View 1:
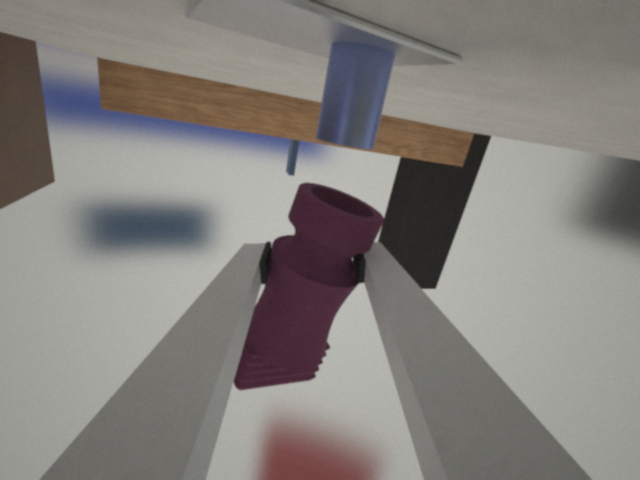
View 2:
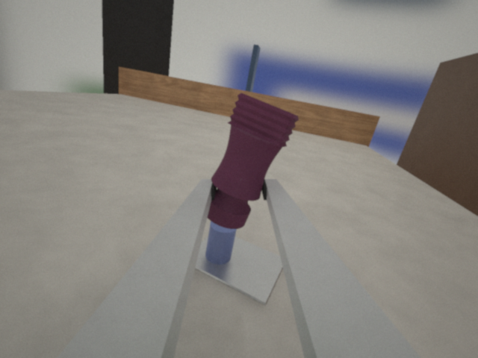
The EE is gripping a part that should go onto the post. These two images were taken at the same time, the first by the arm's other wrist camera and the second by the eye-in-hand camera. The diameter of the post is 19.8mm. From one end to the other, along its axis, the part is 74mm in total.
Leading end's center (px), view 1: (342, 201)
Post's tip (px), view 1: (344, 143)
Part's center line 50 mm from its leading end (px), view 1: (290, 323)
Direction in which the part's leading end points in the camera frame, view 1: [0.36, -0.86, -0.36]
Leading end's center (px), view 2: (224, 215)
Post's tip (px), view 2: (223, 224)
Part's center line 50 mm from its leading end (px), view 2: (253, 144)
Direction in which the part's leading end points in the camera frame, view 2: [-0.36, 0.88, 0.32]
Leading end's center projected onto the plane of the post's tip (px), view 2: (220, 236)
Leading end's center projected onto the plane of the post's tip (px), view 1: (353, 148)
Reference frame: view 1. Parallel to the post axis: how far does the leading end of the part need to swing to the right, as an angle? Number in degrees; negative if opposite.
-11
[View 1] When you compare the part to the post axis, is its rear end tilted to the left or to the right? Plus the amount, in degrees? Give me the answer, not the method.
Left, 11 deg
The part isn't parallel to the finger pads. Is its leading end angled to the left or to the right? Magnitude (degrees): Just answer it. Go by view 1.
Right, 21 deg
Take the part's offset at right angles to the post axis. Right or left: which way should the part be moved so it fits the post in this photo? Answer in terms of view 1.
left
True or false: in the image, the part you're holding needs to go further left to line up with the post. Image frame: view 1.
True
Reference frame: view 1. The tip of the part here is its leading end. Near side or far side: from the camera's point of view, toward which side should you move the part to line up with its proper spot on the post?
Far side
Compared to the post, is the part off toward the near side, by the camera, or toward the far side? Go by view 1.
Toward the near side, 15 mm.
